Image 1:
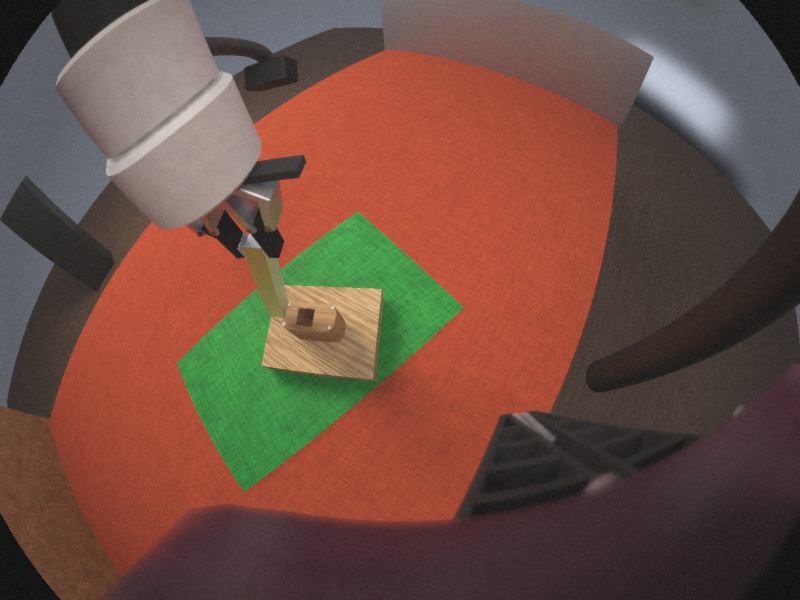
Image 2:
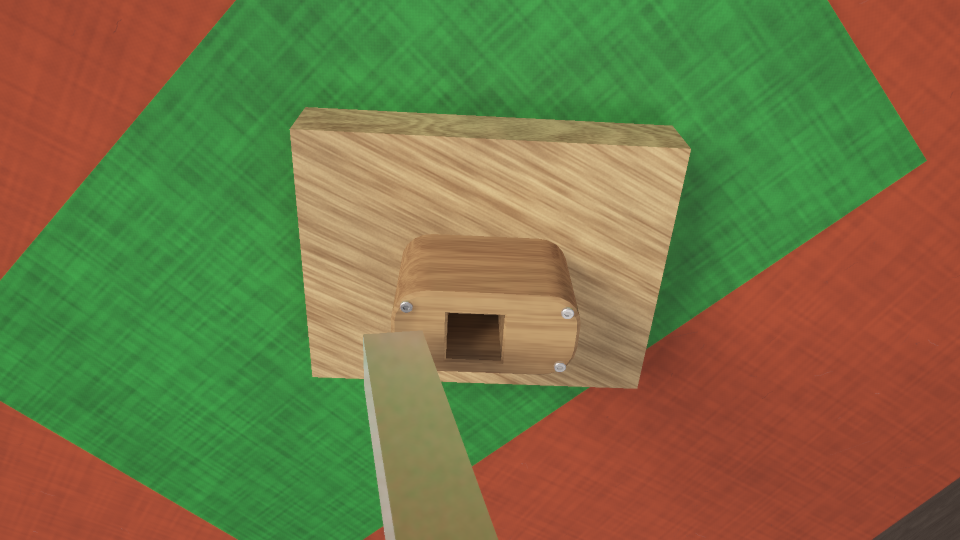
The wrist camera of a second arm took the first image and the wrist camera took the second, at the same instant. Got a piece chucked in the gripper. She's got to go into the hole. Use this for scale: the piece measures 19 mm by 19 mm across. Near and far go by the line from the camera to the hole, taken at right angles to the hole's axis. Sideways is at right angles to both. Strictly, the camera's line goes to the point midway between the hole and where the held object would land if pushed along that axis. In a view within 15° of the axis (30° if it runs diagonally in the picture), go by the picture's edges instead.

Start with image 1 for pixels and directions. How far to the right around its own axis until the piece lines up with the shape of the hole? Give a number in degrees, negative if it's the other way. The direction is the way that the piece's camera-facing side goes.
0.0
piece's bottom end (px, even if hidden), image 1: (278, 309)
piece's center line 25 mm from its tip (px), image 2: (402, 396)
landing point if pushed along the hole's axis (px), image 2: (397, 333)
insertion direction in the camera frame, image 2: [-0.01, -0.51, 0.86]
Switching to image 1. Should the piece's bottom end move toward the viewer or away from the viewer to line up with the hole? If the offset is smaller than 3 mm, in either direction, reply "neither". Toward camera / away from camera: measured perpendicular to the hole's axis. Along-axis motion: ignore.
toward
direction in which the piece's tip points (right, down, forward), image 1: [-0.18, 0.55, 0.82]
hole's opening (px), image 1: (305, 316)
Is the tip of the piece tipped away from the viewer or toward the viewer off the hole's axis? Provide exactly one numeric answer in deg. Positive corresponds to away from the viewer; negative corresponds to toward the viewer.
+3.5
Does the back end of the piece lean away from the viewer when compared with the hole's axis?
no
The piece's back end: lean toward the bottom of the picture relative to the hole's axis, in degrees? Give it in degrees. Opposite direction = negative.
-16.3
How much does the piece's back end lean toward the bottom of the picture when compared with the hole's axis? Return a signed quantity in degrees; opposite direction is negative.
-16.3
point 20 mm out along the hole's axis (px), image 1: (298, 310)
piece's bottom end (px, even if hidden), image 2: (392, 358)
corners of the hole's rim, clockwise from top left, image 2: (447, 314), (505, 316), (501, 362), (445, 359)
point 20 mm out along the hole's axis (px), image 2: (475, 375)
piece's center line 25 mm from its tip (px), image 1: (274, 297)
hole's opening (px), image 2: (474, 338)
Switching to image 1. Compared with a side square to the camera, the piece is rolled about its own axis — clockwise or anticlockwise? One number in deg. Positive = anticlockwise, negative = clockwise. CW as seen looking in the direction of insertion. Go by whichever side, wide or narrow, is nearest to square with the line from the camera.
-33.2
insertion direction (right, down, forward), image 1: [0.05, 0.39, 0.92]
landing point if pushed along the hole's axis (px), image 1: (283, 314)
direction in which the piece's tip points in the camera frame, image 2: [-0.23, -0.32, 0.92]
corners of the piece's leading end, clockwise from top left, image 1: (273, 302), (288, 304), (284, 318), (269, 315)
